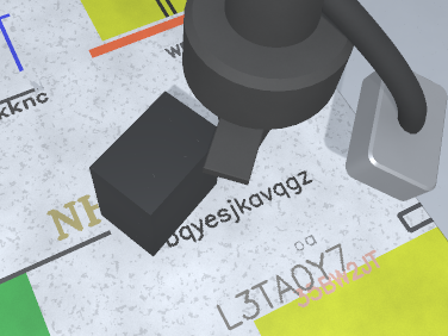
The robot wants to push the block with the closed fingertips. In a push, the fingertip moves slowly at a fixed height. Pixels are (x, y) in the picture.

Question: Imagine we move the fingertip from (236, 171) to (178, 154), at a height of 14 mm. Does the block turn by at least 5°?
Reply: Yes.
